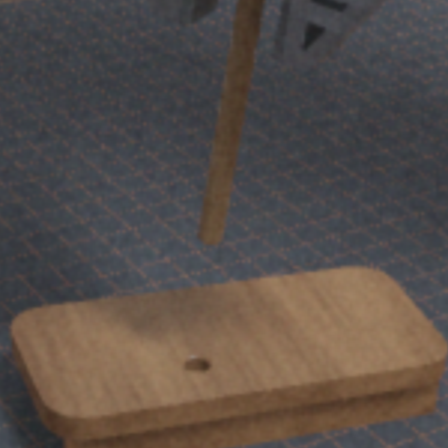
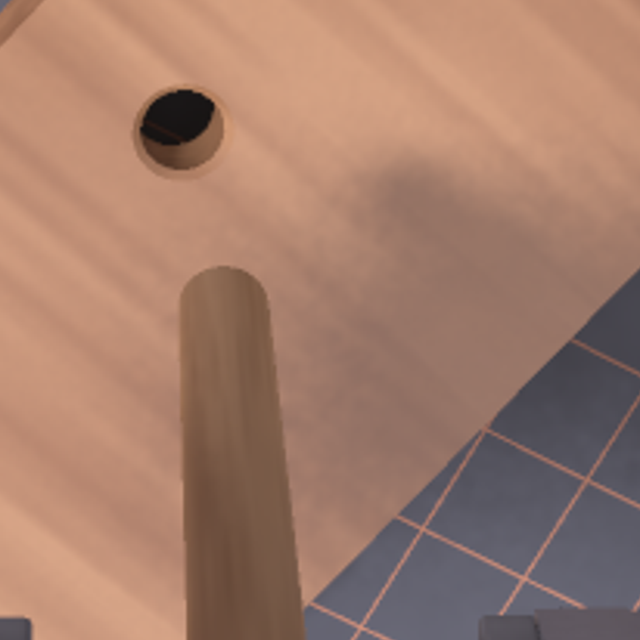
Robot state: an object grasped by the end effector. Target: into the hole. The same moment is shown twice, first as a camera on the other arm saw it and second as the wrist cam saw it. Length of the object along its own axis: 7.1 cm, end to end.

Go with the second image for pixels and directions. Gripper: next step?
Swing the object's rear end 6.1° right, pivoting on its tip. Shift the object 1 mm right and 1 mm away from the camera. Then push it straight in.
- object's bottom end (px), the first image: (209, 240)
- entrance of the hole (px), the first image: (196, 363)
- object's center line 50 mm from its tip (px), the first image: (250, 3)
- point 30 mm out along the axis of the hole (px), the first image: (203, 237)
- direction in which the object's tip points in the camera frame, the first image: [-0.18, 0.79, 0.58]
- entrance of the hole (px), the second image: (183, 132)
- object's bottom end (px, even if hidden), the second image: (223, 303)
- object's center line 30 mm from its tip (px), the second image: (242, 576)
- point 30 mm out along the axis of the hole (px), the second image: (251, 310)
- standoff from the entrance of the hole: 30 mm
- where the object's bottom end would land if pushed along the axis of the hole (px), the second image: (159, 126)
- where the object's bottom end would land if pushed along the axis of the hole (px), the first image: (202, 366)
